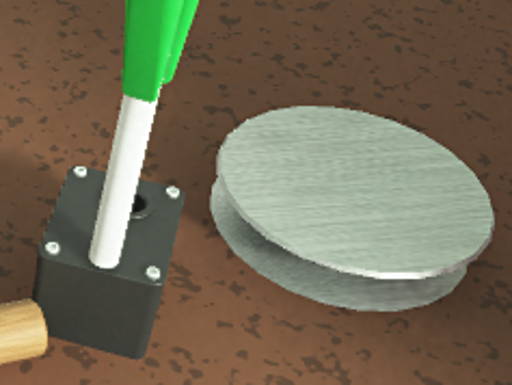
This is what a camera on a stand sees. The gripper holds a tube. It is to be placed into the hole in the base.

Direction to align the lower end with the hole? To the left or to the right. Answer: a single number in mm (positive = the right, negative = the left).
5
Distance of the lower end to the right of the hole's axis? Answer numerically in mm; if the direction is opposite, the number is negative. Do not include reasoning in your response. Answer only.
-5
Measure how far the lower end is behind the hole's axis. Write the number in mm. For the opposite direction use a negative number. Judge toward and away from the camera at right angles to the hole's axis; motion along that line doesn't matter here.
-39
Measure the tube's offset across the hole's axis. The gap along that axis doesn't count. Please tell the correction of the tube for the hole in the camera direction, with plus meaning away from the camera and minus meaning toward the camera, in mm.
+39 mm
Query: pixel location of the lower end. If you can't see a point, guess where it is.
(103, 257)
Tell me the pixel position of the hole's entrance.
(129, 200)
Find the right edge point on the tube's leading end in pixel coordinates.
(118, 261)
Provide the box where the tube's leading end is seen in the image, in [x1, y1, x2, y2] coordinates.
[89, 248, 118, 267]
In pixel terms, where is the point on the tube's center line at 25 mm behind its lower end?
(114, 209)
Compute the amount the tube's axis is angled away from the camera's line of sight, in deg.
50
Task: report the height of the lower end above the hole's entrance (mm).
1
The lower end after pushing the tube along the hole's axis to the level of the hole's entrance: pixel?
(103, 258)
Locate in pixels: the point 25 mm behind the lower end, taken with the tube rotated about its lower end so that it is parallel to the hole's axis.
(113, 211)
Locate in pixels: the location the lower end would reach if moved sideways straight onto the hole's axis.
(129, 199)
